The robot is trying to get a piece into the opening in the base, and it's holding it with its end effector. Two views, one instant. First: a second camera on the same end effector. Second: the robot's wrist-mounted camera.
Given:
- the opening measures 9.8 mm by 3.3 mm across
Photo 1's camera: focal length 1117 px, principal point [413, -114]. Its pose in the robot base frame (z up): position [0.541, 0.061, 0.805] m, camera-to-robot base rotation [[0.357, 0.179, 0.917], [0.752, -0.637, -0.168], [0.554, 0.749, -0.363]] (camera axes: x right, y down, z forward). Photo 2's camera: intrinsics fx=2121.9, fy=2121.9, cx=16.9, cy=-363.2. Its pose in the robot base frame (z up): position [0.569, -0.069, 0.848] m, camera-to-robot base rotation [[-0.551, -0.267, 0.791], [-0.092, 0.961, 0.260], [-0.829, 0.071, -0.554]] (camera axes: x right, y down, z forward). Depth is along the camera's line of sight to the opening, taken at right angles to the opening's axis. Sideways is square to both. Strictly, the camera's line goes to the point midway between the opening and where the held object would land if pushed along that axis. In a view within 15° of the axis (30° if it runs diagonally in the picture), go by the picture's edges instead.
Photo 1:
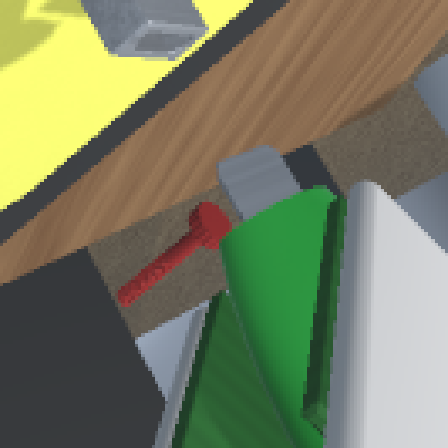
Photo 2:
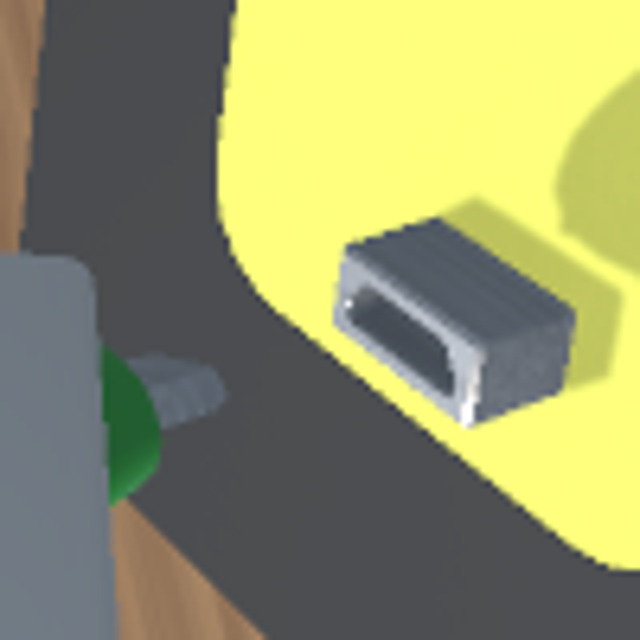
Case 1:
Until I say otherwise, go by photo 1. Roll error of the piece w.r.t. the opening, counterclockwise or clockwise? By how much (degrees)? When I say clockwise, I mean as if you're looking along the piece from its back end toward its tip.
counterclockwise, 25°
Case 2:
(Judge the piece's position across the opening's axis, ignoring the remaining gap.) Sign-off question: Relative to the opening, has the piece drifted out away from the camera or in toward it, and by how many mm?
Out away from the camera, 2 mm
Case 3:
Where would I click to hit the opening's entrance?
[163, 43]
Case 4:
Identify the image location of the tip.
[238, 156]
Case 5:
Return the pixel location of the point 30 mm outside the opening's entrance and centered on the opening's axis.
[299, 274]
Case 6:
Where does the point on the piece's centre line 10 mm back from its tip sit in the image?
[285, 234]
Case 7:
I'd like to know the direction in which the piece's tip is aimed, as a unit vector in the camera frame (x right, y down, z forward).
[-0.55, -0.75, 0.36]
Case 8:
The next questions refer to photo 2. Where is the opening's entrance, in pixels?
[400, 335]
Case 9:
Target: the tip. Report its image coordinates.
[188, 375]
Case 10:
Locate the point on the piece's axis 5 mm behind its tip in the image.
[121, 398]
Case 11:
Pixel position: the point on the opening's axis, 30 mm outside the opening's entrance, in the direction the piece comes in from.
[6, 472]
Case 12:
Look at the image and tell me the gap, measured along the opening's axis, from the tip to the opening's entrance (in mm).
15 mm
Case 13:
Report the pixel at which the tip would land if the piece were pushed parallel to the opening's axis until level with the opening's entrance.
[375, 312]
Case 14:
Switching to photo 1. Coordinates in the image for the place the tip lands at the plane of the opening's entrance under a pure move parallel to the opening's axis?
[173, 46]
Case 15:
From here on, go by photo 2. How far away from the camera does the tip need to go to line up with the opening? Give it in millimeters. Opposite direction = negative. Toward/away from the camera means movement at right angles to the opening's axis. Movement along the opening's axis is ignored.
-2
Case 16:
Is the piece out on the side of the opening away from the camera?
Yes
